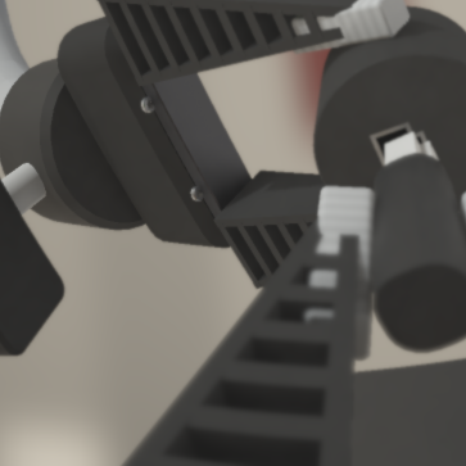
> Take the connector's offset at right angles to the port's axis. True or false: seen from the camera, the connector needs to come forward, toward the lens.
False

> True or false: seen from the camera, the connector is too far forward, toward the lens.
True

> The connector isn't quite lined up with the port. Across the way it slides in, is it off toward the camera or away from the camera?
toward

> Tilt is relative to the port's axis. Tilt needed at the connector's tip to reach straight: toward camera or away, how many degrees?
Toward, 8°

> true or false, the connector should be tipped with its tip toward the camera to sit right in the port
true

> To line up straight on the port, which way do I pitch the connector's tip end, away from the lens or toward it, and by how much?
Toward the lens, 8°

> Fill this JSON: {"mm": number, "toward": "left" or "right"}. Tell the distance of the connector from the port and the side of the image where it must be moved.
{"mm": 2.1, "toward": "left"}

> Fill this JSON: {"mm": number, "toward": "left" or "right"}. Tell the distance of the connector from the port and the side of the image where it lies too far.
{"mm": 2.1, "toward": "right"}

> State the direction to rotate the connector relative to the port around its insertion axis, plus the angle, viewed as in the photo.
clockwise, 4°
